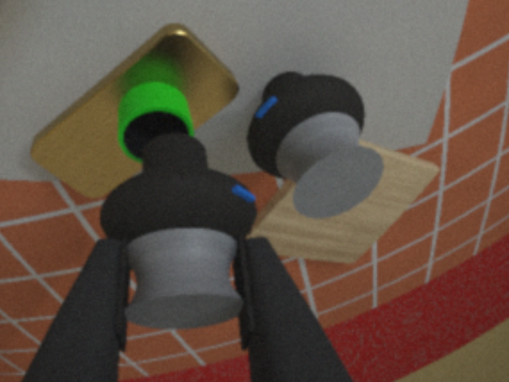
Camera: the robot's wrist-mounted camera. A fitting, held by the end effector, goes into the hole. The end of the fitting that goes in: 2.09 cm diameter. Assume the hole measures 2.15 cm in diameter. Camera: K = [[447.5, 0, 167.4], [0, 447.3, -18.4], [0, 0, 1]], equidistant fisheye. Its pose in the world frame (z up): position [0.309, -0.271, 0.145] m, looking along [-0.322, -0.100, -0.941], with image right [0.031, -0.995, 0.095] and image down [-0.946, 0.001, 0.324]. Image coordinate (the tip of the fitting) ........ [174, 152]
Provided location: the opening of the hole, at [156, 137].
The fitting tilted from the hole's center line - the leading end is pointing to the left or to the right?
Right
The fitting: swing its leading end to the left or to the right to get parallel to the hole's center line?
Left
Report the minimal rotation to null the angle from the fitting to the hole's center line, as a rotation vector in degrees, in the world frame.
[3, 11, 0]
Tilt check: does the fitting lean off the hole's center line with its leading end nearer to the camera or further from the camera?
Nearer
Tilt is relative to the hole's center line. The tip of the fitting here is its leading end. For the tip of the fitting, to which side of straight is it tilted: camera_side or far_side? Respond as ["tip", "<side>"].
["tip", "camera_side"]
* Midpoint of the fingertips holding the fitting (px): [182, 252]
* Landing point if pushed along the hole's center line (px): [171, 136]
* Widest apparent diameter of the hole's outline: 63 px
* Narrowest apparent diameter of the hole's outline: 48 px
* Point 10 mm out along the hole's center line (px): [158, 156]
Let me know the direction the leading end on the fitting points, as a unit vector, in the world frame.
[0.19, -0.05, -0.98]
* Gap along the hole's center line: 9 mm
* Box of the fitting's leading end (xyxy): [143, 133, 204, 169]
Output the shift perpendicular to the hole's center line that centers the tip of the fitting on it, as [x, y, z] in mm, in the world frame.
[-0.4, 5.1, 0.0]
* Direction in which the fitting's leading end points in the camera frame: [-0.04, -0.50, 0.87]
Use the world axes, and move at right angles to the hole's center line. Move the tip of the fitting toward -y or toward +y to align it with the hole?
+y
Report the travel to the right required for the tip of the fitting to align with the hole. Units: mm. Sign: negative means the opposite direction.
-5
